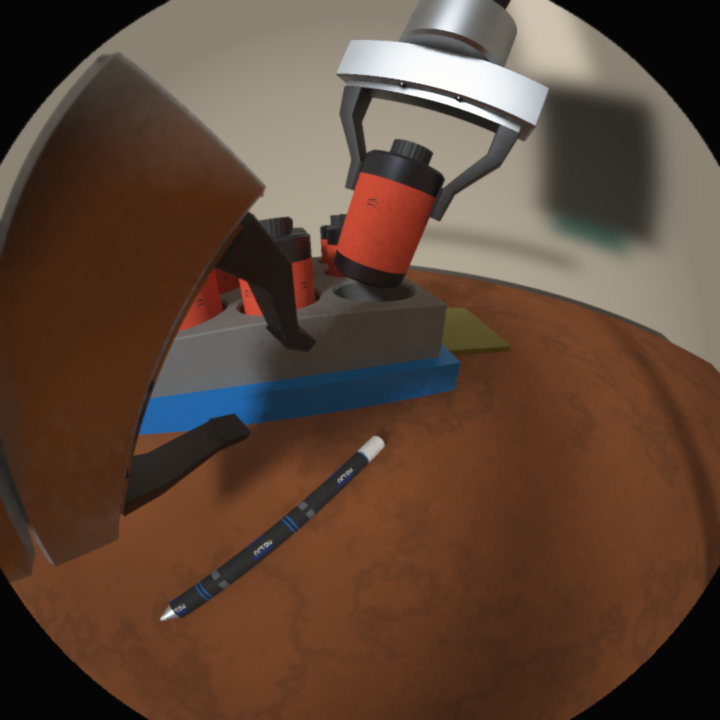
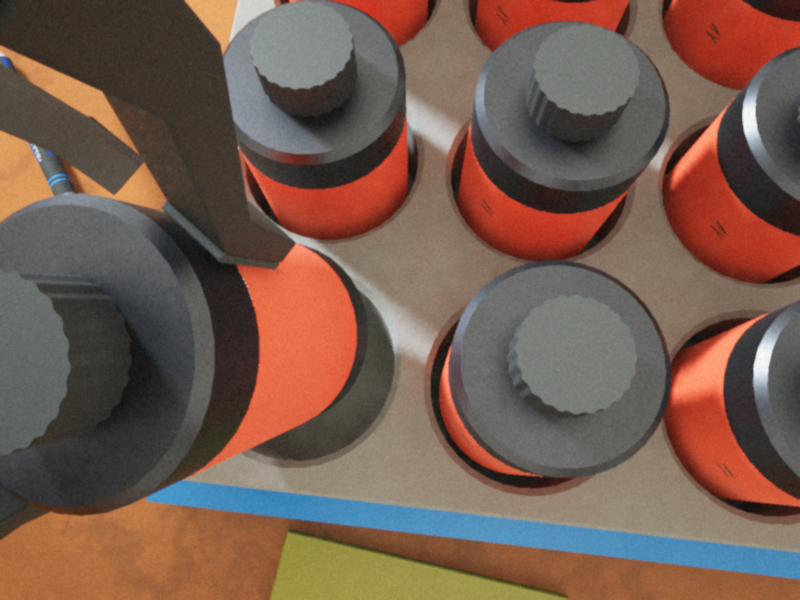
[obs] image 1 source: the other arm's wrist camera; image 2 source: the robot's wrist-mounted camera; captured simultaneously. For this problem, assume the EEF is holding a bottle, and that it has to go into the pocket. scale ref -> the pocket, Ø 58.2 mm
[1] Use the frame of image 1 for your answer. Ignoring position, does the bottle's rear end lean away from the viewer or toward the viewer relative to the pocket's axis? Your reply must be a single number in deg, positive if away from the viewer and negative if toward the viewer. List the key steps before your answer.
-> If it were straight, the bottle would be seen about 78° from end-on
It's seen about 72° from end-on
Its rear end leans 78 - 72 = 6° toward the viewer, so its leading end points away from the viewer
Answer: -6
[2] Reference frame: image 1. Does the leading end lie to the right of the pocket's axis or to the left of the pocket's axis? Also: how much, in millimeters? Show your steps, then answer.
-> Leading end at [367, 272], pocket at [374, 288]
Gap along the axis ≈ 12.9 mm
Pushed straight in, it lands at [367, 289]
Its miss has a component of 7.1 px to the left
Scale that way ≈ 1.37 px/mm
Offset = 7.1 / 1.37 = 5.2 mm
Answer: left, 5.2 mm
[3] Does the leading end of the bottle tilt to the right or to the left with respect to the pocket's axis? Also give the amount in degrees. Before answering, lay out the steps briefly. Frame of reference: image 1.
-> Leading end at [367, 272]
50 mm back along its center line: [391, 206]
If it were straight, that would be at [366, 202]
The difference has a component of 24.0 px to the right
At about 1.54 px/mm, that's 24.0 / 1.54 = 15.6 mm
Its rear end leans asin(15.6 / 50) = 18° that way, so its leading end points to the left
Answer: left, 18°
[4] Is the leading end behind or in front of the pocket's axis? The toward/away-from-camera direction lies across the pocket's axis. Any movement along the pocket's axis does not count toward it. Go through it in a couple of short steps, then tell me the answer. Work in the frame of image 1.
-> Image 1: leading end at [367, 272], pocket at [374, 288]
Image 2: leading end at [285, 332], pocket at [298, 361]
Let g be the gap along the axis, d the offset away from image 1's camera, and s the offset to the right in image 1
s ≈ -5.1 mm
In image 1 it looks 11.3 mm out along the axis: 0.96 g + 0.27 d = 11.3
In image 2 it looks 8.4 mm out along the axis: 0.24 g - 0.91 d - 0.32 s = 8.4
Solving: g = 12.9 mm, d = -4.0 mm
Answer: in front
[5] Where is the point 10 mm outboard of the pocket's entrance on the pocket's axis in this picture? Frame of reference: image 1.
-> [374, 275]
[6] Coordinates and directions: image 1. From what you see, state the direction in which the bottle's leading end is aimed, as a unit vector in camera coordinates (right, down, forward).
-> [-0.29, 0.72, 0.63]
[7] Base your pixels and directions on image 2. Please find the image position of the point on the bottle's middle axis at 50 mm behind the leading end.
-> [182, 342]
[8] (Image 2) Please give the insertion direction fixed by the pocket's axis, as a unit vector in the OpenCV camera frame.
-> [0.01, 0.27, 0.96]
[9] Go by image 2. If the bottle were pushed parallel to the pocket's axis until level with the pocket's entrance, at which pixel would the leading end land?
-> [293, 341]
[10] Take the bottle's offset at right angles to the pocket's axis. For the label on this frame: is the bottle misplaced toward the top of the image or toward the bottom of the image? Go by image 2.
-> Top
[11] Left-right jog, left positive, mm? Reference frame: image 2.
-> -1.8 mm
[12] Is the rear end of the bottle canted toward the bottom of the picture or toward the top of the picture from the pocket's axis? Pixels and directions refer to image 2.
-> down
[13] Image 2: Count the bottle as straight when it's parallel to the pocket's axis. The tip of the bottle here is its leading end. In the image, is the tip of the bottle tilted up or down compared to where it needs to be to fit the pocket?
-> up
